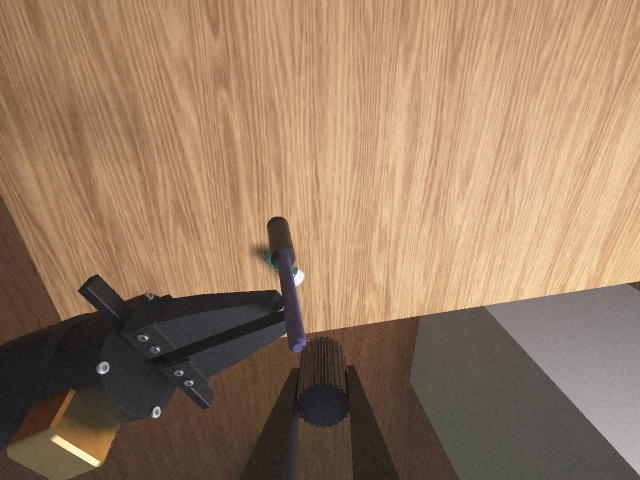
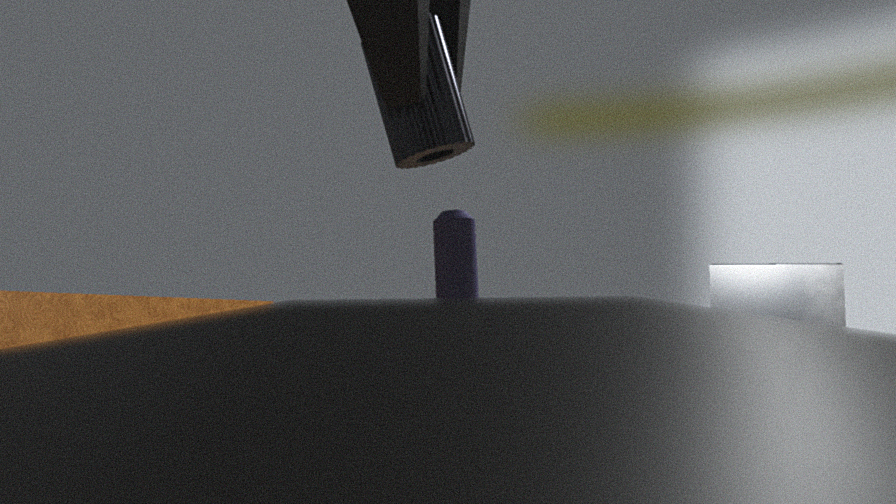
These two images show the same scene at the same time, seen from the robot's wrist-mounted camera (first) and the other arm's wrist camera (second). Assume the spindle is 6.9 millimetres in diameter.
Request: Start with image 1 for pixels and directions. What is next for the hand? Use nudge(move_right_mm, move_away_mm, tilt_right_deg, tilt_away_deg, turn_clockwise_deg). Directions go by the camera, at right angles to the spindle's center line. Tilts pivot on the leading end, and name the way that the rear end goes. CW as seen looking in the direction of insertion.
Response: nudge(-7.8, 5.3, 8, 12, 0)
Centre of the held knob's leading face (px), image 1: (322, 355)
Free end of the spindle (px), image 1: (298, 348)
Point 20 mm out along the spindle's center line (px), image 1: (305, 391)
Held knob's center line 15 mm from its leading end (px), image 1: (323, 385)
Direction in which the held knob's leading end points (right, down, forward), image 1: [0.00, -0.27, 0.96]
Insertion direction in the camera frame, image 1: [-0.17, -0.43, 0.89]
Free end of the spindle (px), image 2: (453, 211)
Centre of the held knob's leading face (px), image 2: (435, 155)
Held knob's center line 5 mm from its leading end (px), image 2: (428, 129)
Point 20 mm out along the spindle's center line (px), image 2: (448, 93)
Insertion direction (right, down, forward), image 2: [0.04, 0.99, -0.10]
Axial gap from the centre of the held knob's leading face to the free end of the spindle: 11.9 mm
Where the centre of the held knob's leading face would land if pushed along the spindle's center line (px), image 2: (438, 220)
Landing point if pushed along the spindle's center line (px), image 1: (316, 332)
